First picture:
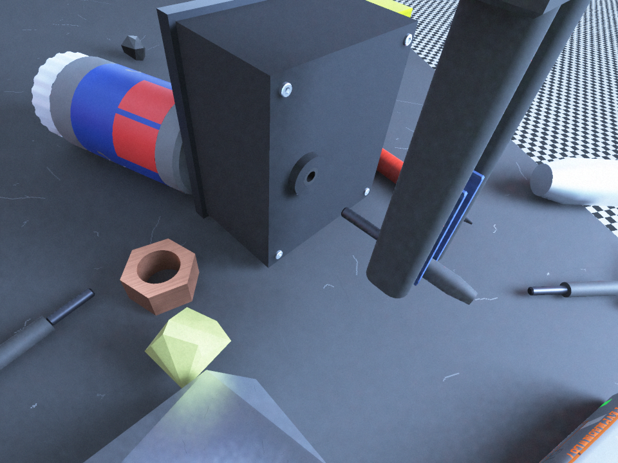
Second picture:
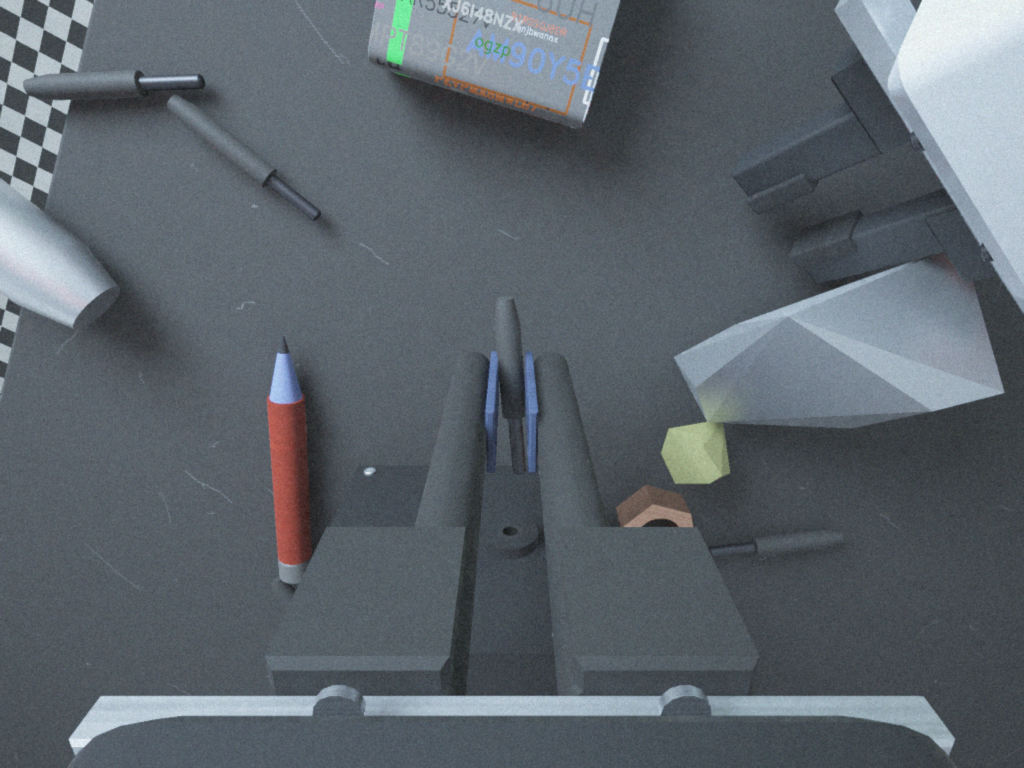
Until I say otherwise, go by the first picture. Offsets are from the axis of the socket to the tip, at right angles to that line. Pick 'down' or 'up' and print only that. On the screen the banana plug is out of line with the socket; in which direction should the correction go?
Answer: up

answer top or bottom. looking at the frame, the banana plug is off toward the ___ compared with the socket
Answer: bottom

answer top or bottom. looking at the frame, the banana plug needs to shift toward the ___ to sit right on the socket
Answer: top

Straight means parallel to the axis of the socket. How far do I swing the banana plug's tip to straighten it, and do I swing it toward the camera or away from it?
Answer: 5°, away from the camera
